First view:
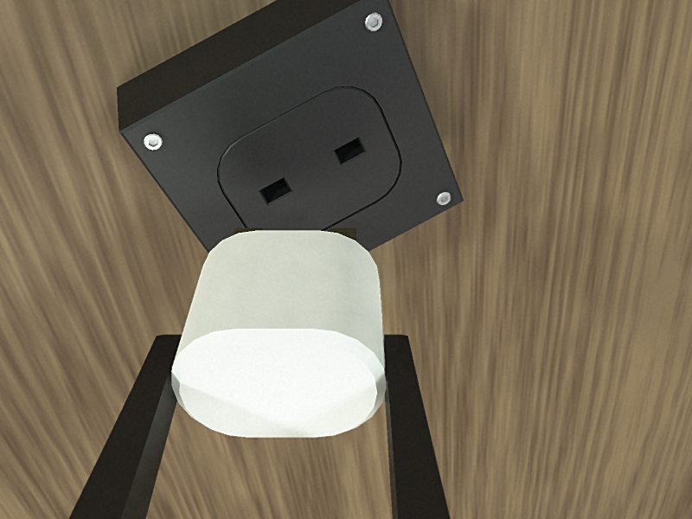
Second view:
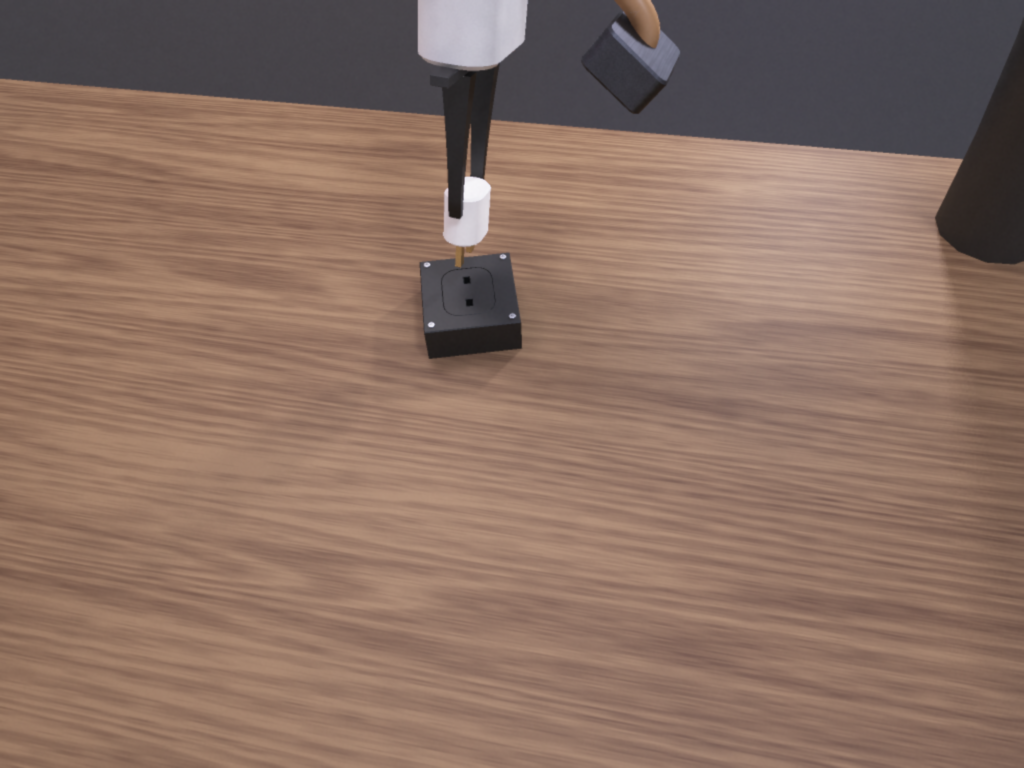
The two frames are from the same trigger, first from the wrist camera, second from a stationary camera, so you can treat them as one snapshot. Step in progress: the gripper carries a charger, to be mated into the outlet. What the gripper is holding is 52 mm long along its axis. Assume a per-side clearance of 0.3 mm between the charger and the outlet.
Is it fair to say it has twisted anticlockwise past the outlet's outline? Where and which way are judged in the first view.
No

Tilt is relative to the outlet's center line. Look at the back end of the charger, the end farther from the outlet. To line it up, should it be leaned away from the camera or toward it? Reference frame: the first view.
Away

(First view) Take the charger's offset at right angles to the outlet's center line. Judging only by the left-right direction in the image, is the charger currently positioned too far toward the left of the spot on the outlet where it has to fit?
Yes

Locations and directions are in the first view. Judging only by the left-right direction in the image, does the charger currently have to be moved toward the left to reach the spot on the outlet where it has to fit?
No

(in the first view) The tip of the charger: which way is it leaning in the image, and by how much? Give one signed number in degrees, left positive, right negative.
-15°

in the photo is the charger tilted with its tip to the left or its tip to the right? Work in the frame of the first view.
right

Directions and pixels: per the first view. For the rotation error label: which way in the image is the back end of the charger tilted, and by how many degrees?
Left, 15°
